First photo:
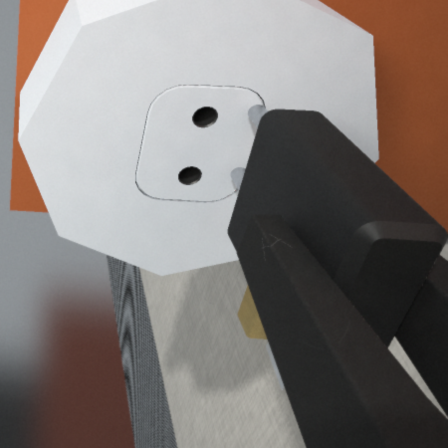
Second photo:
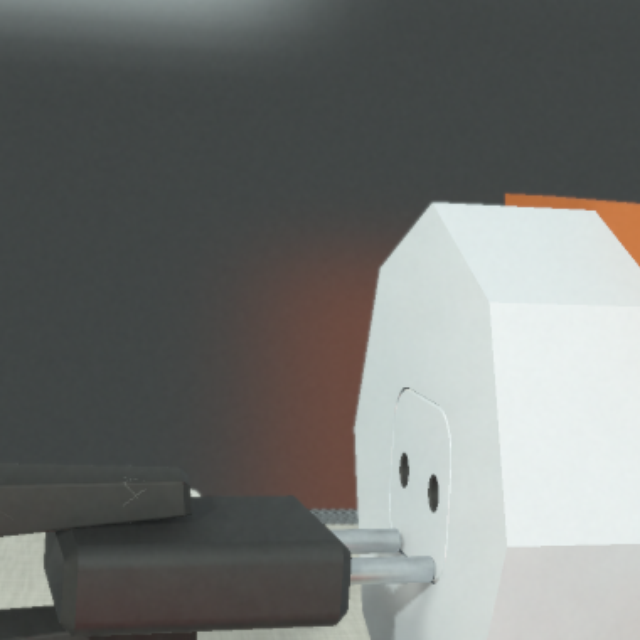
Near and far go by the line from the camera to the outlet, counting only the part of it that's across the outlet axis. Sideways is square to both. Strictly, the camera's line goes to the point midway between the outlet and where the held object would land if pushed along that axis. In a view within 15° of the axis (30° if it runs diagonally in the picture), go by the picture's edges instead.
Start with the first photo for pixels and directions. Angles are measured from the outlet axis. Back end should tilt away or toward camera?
away

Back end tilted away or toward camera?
toward

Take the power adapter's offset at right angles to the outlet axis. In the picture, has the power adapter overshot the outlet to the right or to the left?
It has overshot to the right.

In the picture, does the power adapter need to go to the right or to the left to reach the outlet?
It needs to go to the left.

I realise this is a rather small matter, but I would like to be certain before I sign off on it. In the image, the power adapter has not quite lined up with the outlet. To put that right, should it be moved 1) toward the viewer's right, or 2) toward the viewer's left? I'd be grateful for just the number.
2
